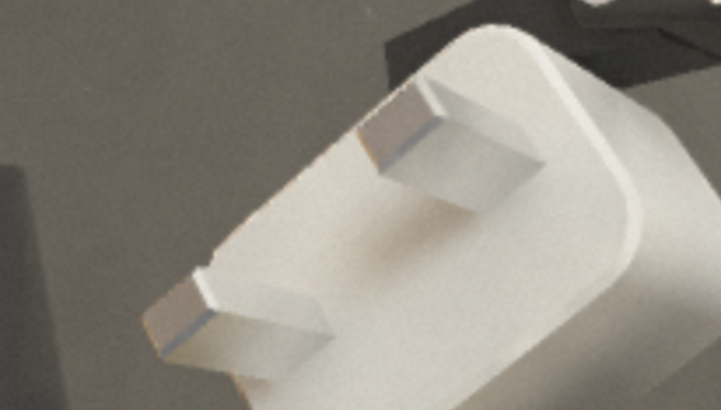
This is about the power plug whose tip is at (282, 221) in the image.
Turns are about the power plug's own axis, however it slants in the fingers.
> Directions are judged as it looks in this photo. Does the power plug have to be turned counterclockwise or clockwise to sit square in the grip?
clockwise
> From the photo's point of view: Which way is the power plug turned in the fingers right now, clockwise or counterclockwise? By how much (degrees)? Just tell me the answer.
28.3° counterclockwise
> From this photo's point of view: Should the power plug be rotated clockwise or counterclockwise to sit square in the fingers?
clockwise
